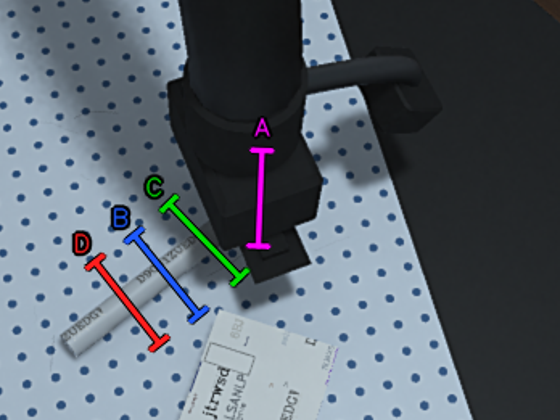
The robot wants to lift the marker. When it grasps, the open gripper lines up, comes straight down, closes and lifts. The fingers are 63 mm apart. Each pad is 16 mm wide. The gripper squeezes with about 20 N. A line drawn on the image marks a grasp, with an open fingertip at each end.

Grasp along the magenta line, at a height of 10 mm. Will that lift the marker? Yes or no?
No
